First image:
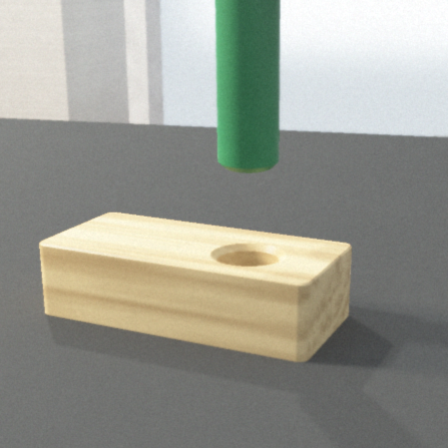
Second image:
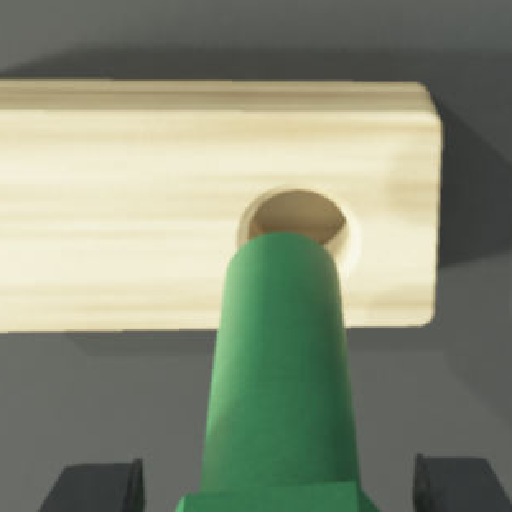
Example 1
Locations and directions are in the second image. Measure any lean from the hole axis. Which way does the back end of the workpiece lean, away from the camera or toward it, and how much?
Away from the camera, 4.5 degrees.

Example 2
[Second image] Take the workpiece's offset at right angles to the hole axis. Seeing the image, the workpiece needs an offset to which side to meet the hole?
The right

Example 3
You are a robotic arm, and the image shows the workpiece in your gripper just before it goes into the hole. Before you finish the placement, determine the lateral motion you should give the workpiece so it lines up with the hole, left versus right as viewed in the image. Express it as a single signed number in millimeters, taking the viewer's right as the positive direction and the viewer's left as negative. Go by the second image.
+2.5 mm

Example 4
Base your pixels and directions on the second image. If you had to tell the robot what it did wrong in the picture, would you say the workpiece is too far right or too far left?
I'd say it's too far left.

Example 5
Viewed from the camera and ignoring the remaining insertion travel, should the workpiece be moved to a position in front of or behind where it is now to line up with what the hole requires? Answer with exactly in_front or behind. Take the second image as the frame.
behind

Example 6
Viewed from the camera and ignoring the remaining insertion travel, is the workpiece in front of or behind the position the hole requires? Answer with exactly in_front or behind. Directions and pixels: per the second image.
in_front

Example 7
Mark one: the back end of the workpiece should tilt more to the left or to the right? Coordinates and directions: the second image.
left

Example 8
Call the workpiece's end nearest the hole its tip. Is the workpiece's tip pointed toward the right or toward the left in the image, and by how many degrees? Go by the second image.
Toward the left, 1.8°
